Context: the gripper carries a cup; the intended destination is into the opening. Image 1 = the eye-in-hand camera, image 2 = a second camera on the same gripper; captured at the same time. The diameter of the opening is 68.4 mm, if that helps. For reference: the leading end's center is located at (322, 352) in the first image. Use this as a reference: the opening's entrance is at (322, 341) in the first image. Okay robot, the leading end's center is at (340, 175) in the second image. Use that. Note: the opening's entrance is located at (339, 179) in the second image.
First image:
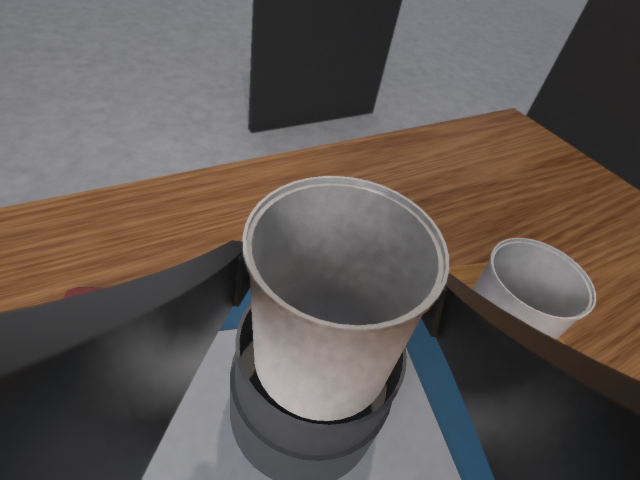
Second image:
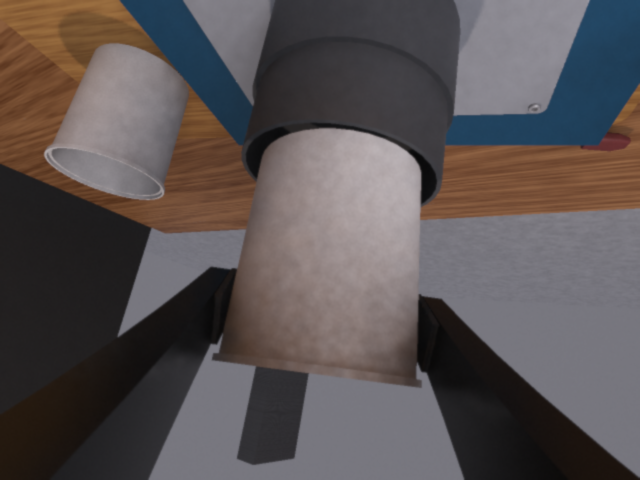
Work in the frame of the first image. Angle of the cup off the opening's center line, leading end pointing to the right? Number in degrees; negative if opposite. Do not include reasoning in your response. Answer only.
+2

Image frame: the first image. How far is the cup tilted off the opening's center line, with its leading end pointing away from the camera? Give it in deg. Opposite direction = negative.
+2

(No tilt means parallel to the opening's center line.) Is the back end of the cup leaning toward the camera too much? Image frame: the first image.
Yes

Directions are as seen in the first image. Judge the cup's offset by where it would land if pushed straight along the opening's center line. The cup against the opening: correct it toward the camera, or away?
away

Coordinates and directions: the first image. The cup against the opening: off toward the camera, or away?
toward the camera
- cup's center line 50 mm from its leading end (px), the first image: (339, 274)
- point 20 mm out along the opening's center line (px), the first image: (330, 313)
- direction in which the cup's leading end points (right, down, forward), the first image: [-0.11, 0.69, 0.72]
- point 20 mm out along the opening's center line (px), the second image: (330, 230)
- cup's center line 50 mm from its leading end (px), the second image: (322, 319)
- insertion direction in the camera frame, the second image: [0.17, -0.94, 0.30]
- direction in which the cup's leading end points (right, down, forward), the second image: [0.12, -0.94, 0.32]
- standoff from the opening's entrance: 1 mm
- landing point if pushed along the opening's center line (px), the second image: (340, 171)
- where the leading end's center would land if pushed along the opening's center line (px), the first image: (321, 354)
